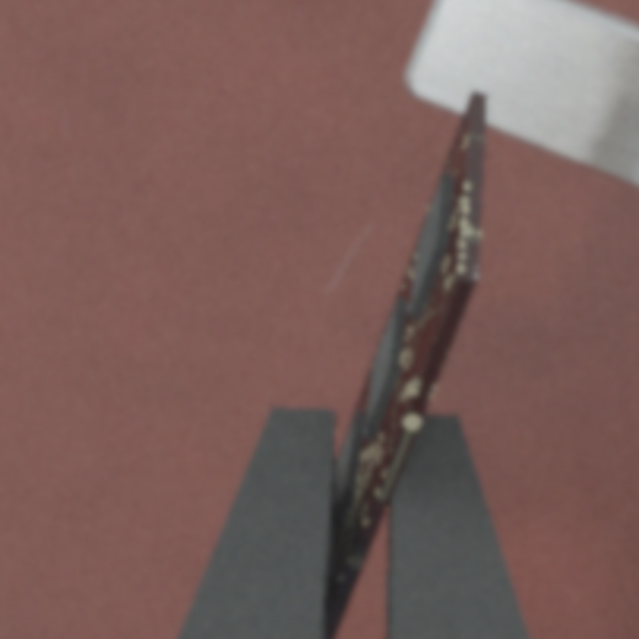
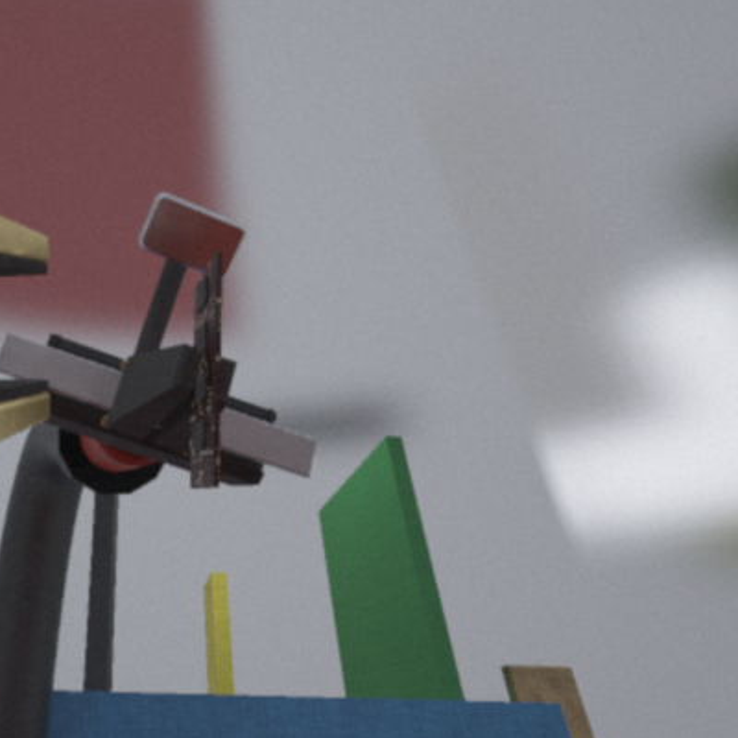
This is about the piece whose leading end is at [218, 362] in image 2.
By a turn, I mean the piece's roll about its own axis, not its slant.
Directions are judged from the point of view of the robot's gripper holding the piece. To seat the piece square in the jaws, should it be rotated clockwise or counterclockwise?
Counterclockwise

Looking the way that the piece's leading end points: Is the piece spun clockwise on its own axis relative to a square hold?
Yes

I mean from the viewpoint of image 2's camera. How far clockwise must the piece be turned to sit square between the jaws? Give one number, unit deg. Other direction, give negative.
14

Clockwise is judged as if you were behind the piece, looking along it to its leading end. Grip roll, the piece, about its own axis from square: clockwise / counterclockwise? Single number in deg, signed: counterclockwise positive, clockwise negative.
-14
